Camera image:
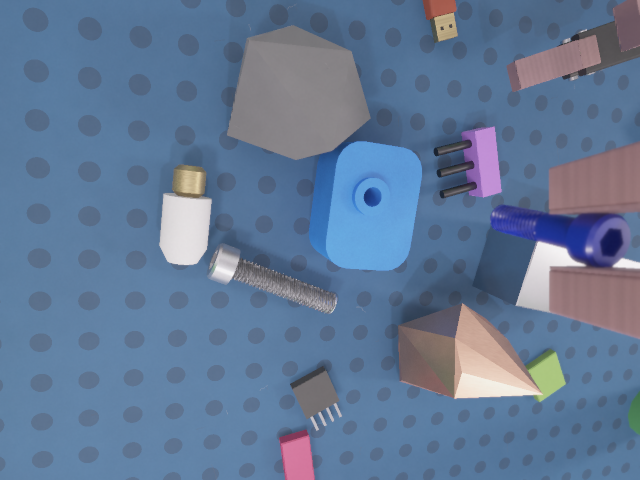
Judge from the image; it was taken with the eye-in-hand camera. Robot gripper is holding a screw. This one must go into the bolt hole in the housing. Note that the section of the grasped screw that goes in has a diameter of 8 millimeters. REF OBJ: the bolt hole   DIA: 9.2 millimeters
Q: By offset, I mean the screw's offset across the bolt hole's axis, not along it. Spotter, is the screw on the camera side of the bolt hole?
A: No

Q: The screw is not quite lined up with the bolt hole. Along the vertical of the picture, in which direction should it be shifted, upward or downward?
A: Downward
